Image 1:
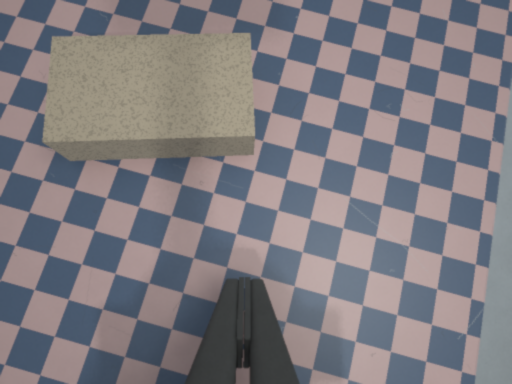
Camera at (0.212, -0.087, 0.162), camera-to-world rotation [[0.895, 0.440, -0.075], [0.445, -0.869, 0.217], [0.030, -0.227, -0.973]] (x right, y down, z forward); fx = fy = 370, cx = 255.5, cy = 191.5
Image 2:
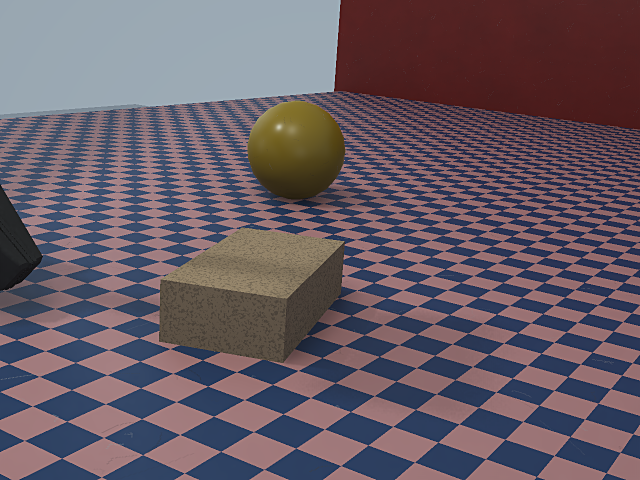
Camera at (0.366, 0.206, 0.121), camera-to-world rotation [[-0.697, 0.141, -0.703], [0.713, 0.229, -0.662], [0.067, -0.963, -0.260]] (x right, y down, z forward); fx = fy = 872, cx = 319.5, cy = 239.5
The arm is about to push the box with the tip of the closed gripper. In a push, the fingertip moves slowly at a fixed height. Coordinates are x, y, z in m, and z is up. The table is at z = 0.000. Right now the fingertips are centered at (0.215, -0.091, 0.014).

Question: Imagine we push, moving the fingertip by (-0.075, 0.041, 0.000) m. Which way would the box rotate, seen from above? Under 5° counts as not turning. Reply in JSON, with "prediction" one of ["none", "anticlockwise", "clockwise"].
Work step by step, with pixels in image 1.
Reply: The push goes from (244, 291) to (131, 120).
In image 1, it goes mostly up.
The center of mass is at (157, 98).
The push's line passes left of the center of mass.
Pushing up, left of the center of mass, turns it clockwise.
Answer: {"prediction": "clockwise"}

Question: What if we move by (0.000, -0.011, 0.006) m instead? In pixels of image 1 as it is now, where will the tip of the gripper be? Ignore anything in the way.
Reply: (230, 320)

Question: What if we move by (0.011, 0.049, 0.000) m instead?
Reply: (321, 194)
